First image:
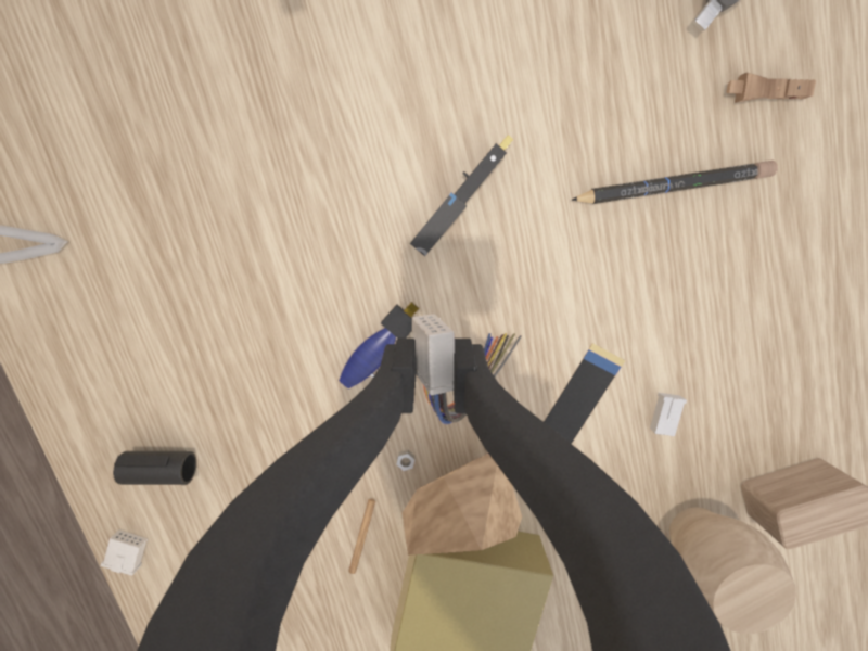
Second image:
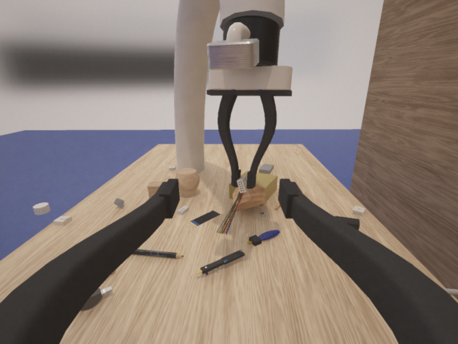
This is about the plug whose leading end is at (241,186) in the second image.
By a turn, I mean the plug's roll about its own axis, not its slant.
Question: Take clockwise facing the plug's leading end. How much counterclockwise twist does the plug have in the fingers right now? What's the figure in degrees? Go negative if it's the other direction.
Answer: +20
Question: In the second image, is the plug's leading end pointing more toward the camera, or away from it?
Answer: Toward
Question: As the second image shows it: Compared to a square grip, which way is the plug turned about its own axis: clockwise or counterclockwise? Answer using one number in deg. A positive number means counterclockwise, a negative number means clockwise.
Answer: +20
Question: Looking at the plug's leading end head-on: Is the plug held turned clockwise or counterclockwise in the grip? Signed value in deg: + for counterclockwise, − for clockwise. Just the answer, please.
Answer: +20
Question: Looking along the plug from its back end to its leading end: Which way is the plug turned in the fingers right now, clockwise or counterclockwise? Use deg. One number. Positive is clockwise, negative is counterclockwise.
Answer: +20
